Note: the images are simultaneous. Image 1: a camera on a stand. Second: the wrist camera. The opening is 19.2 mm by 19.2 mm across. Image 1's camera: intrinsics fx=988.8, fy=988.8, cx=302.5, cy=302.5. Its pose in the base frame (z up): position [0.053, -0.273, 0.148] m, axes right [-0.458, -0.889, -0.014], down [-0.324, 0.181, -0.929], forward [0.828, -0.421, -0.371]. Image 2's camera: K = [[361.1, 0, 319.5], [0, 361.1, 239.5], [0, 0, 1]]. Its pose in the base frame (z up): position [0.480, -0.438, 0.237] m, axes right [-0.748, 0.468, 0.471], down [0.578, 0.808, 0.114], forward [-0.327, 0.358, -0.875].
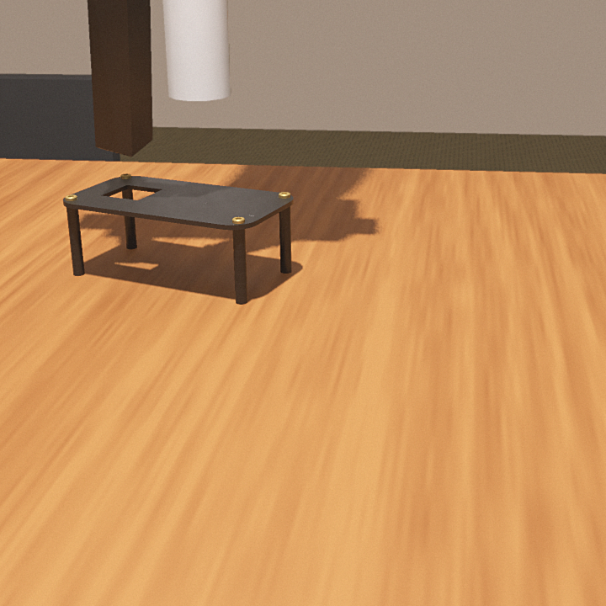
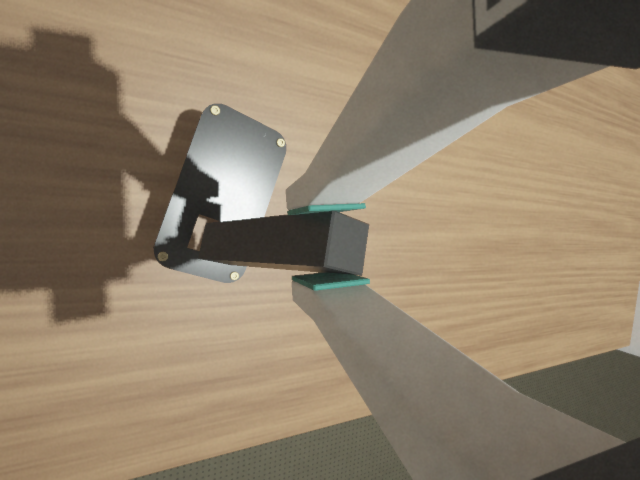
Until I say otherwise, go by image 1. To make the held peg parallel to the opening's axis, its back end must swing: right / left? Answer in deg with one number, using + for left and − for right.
2
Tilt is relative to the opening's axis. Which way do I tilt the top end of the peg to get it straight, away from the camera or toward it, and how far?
Away from the camera, 15 degrees
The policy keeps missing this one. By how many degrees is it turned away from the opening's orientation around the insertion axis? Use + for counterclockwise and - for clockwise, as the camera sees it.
4°
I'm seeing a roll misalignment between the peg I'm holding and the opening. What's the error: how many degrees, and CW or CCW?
4° CCW
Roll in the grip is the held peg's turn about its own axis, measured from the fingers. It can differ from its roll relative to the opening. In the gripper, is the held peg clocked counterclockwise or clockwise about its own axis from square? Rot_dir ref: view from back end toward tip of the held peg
Clockwise
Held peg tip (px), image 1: x=124, y=144
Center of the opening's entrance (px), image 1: x=132, y=192
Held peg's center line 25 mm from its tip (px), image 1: x=122, y=90
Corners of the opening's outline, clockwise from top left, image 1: x=100, y=195, x=126, y=184, x=162, y=189, x=137, y=200
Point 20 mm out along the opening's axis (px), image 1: x=128, y=147
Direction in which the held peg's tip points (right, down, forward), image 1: [-0.07, 0.80, 0.59]
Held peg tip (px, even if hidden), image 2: x=217, y=244
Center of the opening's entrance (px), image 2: x=210, y=236
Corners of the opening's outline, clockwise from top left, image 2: x=199, y=214, x=232, y=225, x=221, y=257, x=187, y=247
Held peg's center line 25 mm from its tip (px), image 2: x=243, y=244
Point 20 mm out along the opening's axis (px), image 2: x=218, y=240
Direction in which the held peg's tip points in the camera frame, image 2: [-0.67, 0.01, 0.74]
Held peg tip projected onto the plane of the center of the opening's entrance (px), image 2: x=209, y=239
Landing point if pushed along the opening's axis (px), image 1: x=128, y=191
